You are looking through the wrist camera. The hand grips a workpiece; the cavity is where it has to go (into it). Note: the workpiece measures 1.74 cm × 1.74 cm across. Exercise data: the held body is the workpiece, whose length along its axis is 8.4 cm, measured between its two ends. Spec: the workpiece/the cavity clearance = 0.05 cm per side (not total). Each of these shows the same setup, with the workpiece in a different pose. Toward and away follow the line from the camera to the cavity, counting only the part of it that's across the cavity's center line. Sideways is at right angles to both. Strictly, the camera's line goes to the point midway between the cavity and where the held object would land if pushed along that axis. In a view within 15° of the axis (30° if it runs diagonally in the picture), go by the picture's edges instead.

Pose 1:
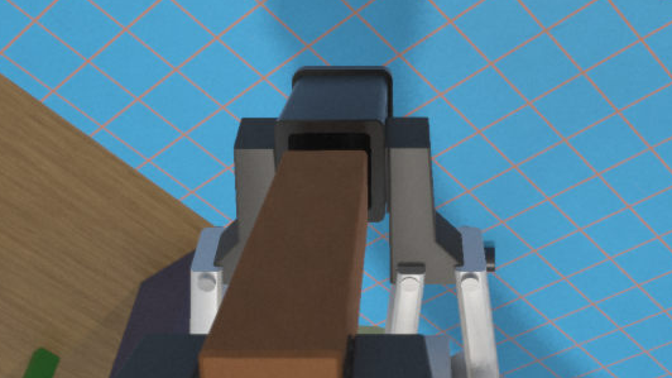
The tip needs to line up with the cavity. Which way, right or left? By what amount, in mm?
0.0 mm

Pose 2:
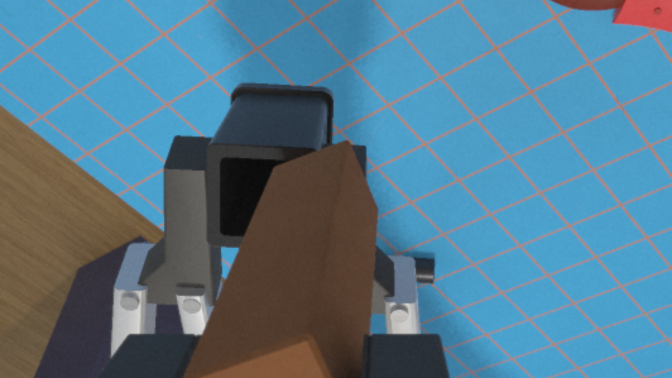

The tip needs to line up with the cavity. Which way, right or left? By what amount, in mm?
13.0 mm left

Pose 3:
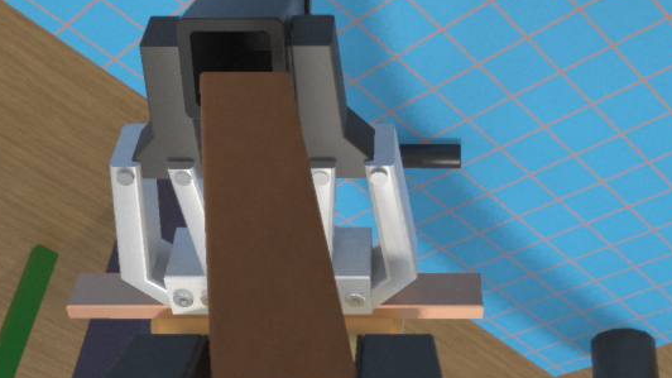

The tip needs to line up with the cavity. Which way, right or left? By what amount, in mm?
6.0 mm left

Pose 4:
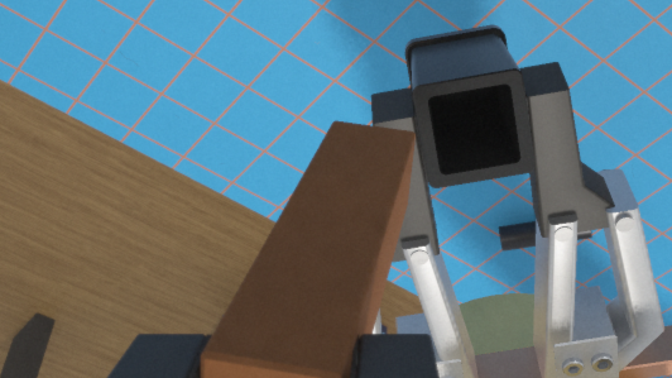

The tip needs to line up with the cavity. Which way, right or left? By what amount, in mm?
22.9 mm right

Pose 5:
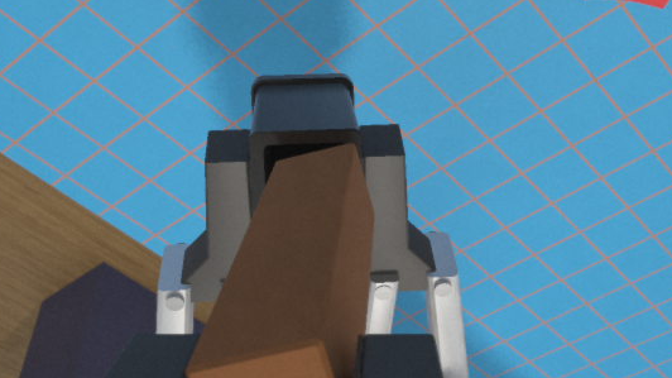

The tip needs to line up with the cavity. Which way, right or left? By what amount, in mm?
3.9 mm left

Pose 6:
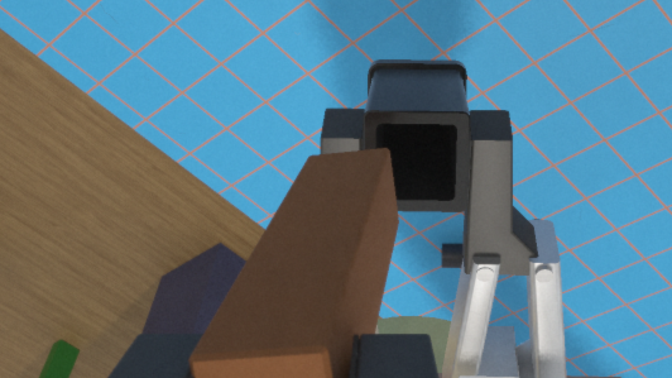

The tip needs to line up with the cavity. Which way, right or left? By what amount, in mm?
12.9 mm right

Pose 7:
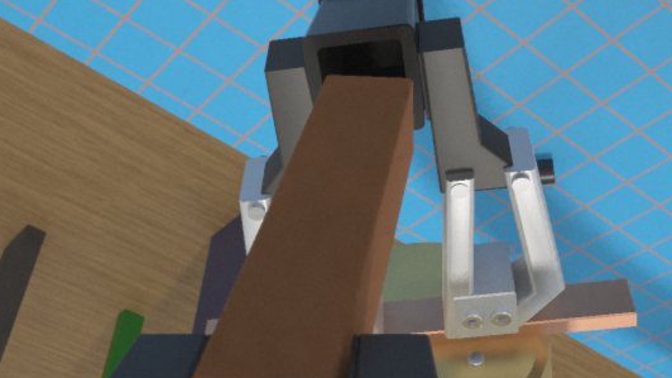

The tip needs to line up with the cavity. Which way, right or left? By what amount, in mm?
2.5 mm left

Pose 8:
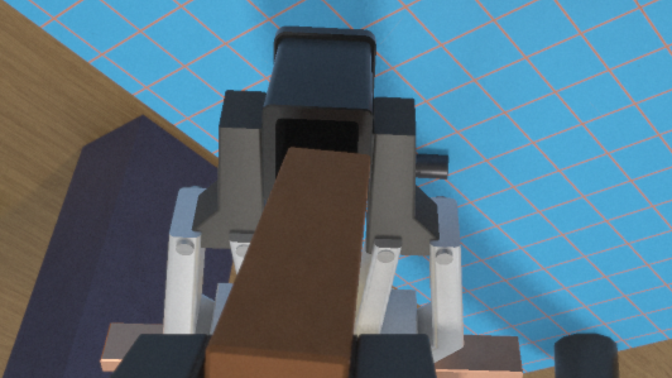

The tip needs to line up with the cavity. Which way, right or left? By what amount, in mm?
2.8 mm left
